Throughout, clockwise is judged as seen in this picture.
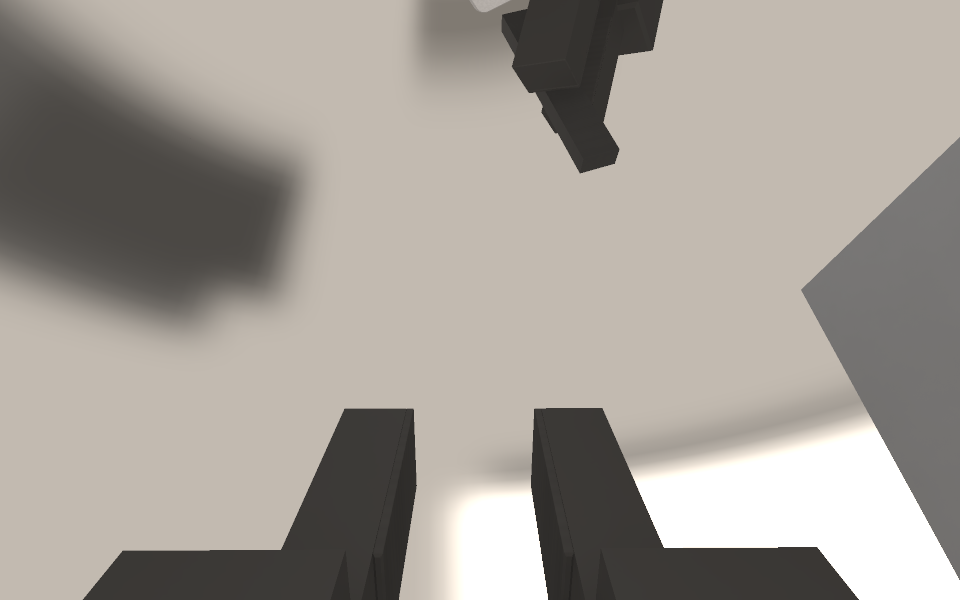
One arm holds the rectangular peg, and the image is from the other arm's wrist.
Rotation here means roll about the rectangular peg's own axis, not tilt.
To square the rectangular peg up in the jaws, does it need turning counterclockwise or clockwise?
Counterclockwise
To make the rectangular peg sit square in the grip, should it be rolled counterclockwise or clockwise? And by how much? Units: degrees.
29° counterclockwise
